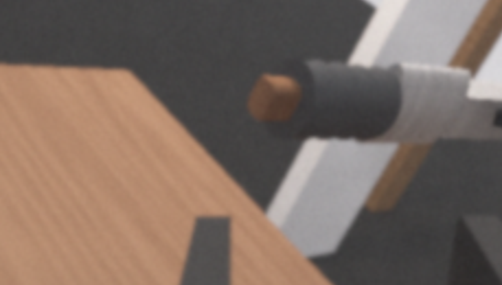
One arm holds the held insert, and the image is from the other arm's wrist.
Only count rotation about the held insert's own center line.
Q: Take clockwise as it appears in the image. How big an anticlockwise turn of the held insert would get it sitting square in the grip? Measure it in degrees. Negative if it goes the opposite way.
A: 18
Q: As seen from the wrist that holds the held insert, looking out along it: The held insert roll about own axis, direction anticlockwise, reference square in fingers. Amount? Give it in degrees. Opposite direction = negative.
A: 18
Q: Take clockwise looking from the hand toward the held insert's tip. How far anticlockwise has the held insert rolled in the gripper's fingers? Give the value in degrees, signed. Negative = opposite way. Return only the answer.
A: 18
